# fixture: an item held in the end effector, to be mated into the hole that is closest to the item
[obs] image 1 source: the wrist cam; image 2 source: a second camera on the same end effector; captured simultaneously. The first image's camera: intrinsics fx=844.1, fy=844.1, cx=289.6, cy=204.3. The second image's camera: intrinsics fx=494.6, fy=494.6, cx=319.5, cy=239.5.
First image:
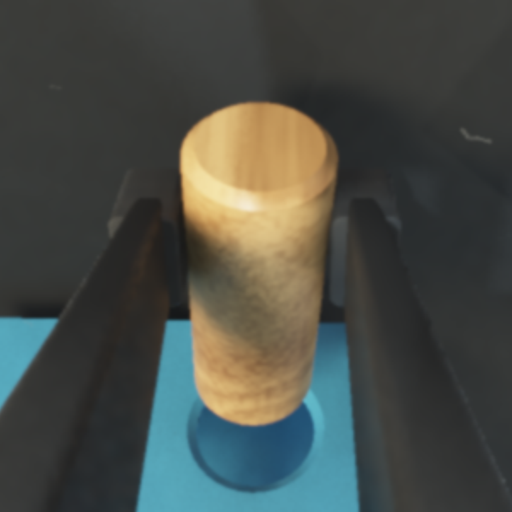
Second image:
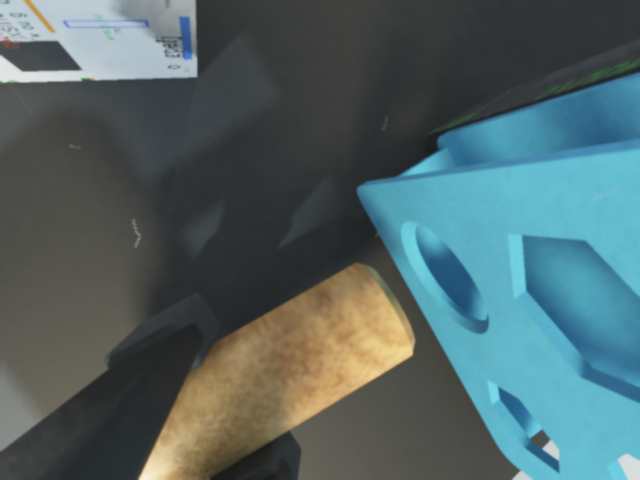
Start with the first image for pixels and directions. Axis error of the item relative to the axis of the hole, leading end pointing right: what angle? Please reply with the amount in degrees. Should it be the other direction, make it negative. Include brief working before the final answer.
Leading end at [253, 377]
50 mm back along its center line: [258, 217]
If it were straight, that would be at [243, 227]
The difference has a component of 14.9 px right
At about 5.89 px/mm, that's 14.9 / 5.89 = 2.5 mm
Its tail end leans asin(2.5 / 50) = 3° that way, so its leading end points left
=> -3
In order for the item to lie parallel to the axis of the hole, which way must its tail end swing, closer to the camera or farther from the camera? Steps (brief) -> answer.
If it were straight, the item would be seen about 30° from end-on
It's seen about 32° from end-on
Its tail end leans 32 - 30 = 2° farther from the camera, so its leading end points closer to the camera
=> closer
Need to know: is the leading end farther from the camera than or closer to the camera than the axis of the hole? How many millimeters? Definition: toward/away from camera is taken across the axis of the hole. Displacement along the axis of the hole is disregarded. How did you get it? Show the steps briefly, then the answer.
The first image: leading end at [253, 377], hole at [255, 426]
The second image: leading end at [389, 304], hole at [441, 277]
Let g be the gap along the axis, d the offset away from the first image's camera, and s the offset to the right in the first image
s ≈ 0.3 mm
In the first image it looks 10.1 mm out along the axis: 0.45 g + 0.89 d = 10.1
In the second image it looks 13.5 mm out along the axis: 0.95 g + 0.31 d - 0.09 s = 13.5
Solving: g = 12.6 mm, d = 5.0 mm
=> farther, 5.0 mm
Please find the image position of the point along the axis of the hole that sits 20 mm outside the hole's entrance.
[252, 380]
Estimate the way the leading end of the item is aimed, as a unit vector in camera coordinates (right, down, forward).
[-0.05, 0.69, 0.72]
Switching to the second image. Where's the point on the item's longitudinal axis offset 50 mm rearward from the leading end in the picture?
[197, 417]
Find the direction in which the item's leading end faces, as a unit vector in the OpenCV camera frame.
[0.87, -0.48, 0.13]
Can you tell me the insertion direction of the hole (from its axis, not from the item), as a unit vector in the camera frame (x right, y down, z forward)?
[0.83, -0.52, 0.17]
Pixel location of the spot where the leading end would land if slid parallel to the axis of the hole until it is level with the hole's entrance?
[432, 275]
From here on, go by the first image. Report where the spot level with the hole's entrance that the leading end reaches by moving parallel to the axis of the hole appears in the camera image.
[255, 405]
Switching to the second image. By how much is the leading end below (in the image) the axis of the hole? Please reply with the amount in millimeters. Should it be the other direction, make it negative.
-1.6
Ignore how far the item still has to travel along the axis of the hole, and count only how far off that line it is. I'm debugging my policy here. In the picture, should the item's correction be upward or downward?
Downward
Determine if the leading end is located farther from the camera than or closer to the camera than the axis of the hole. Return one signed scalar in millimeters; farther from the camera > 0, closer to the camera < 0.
4.7
